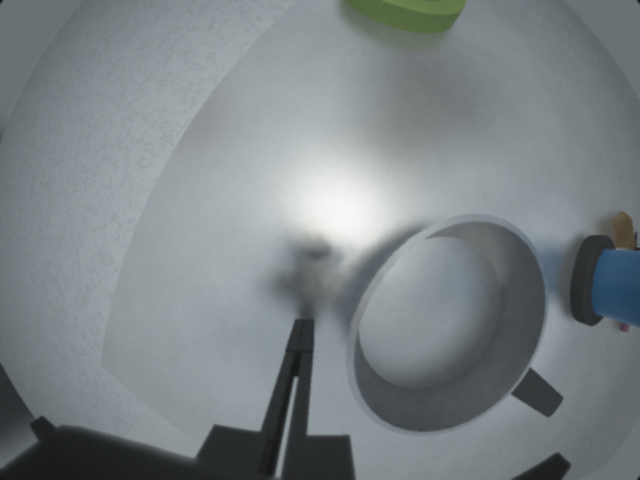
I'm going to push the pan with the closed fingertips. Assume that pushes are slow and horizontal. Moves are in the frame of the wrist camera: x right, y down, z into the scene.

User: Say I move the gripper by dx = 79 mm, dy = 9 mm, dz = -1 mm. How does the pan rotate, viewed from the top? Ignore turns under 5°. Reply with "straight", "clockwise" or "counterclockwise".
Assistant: counterclockwise

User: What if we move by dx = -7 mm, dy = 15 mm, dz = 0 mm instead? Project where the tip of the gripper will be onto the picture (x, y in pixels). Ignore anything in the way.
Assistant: (294, 353)

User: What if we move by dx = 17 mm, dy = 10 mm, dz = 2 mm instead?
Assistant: (334, 344)

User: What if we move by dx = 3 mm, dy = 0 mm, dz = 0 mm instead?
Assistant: (310, 330)

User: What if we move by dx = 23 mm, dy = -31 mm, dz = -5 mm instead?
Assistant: (346, 278)
